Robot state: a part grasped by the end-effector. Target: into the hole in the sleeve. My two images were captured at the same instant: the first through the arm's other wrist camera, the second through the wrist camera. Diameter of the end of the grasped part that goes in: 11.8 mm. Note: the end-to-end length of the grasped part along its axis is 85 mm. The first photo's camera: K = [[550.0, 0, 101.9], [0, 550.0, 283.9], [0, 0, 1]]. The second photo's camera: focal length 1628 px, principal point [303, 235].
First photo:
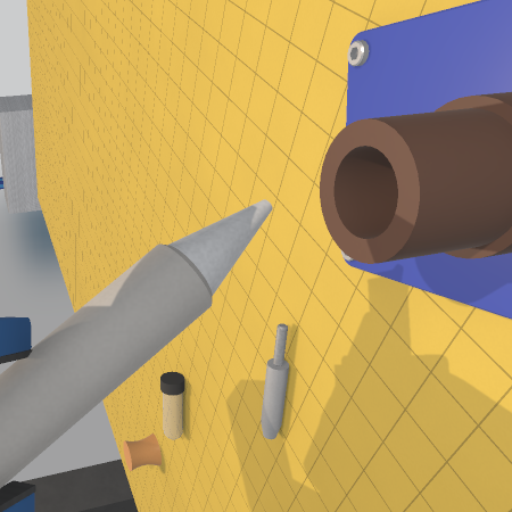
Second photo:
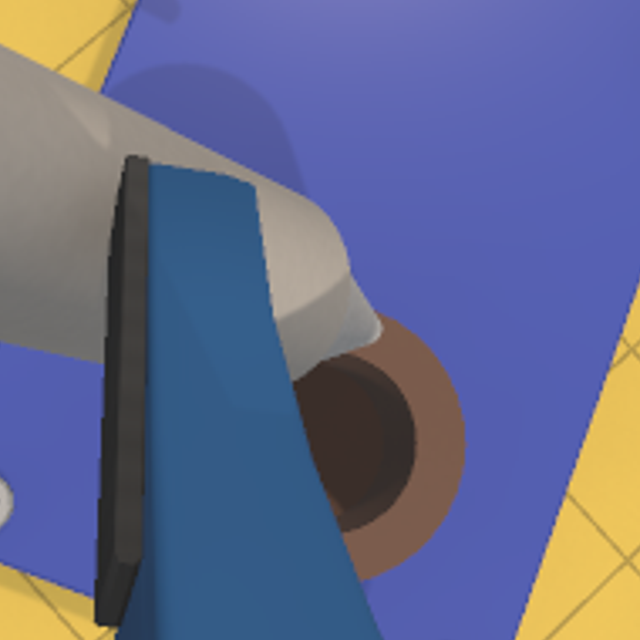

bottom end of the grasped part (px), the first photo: [267, 204]
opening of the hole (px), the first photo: [363, 193]
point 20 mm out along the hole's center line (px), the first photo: [254, 207]
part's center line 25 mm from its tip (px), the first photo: [161, 294]
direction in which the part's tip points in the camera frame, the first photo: [0.76, -0.63, 0.15]
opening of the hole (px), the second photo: [326, 442]
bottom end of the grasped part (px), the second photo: [367, 329]
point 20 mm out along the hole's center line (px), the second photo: [358, 441]
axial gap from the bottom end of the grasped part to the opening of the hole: 13 mm
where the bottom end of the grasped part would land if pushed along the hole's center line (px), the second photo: [346, 339]
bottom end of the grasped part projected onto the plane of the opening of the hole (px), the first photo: [330, 196]
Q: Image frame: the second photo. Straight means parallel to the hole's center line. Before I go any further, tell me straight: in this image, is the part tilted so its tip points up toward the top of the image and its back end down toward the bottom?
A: No
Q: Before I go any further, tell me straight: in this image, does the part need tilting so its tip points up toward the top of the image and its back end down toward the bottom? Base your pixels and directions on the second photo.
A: Yes
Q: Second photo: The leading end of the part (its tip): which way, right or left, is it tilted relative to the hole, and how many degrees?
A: Right, 29.9°
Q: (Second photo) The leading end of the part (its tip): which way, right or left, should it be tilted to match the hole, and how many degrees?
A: Left, 29.9°
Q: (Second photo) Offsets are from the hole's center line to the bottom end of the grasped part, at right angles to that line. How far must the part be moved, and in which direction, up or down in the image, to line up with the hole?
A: 9 mm down
